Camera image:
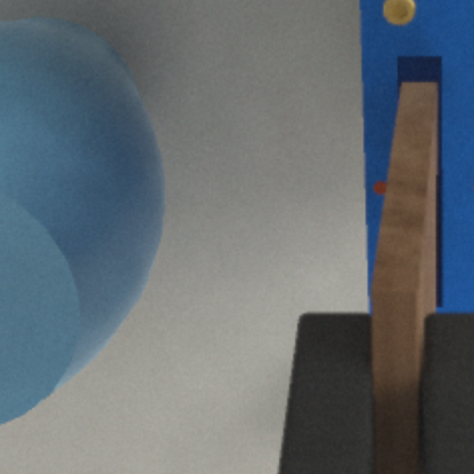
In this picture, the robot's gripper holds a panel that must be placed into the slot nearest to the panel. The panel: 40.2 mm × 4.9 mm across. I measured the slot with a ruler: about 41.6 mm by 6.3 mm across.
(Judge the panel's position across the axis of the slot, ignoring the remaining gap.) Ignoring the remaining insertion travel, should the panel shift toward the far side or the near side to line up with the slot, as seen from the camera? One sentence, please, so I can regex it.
It should shift toward the near side.
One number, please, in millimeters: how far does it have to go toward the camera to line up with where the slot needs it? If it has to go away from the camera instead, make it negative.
+1.8 mm
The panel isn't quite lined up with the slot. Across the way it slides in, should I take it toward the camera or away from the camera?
toward
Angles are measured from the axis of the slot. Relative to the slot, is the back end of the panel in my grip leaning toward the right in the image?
No
